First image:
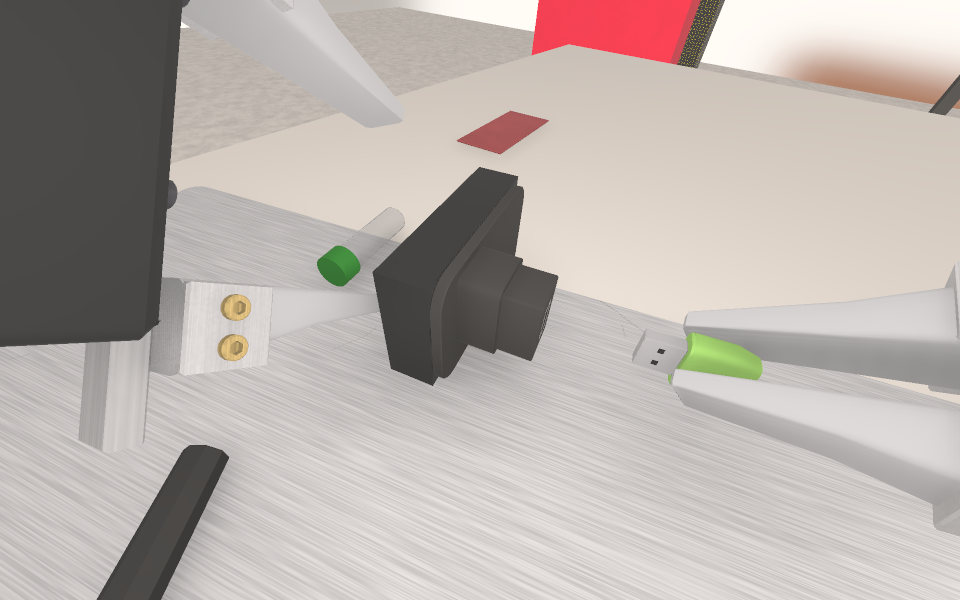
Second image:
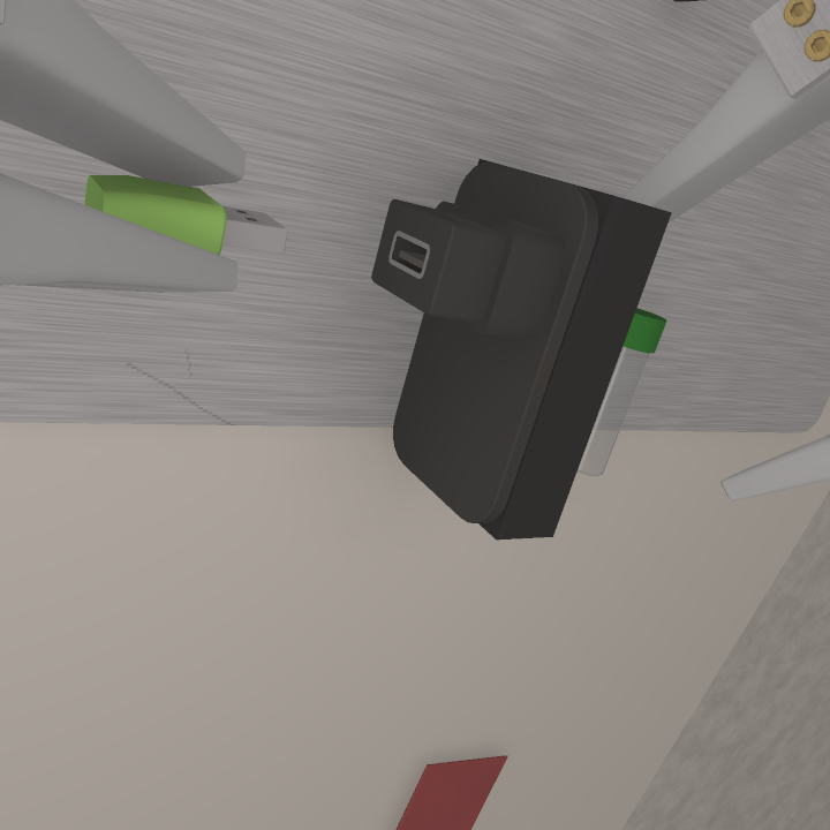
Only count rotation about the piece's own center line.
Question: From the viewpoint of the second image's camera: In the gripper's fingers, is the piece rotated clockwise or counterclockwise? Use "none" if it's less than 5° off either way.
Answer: clockwise
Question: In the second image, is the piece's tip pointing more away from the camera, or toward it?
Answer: away
